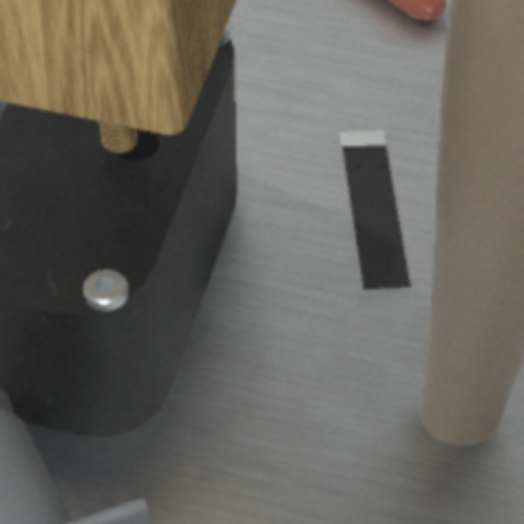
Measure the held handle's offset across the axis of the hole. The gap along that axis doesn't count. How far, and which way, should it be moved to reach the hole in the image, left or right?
2.8 mm right
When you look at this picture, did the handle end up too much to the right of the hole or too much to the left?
left
